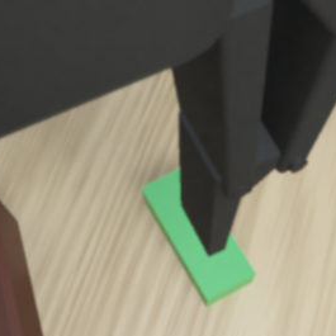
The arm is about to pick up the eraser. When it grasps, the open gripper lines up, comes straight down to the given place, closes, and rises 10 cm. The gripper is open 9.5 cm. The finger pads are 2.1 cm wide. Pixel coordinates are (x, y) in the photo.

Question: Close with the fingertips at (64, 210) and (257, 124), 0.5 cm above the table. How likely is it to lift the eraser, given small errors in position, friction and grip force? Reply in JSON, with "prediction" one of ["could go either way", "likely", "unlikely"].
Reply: {"prediction": "could go either way"}
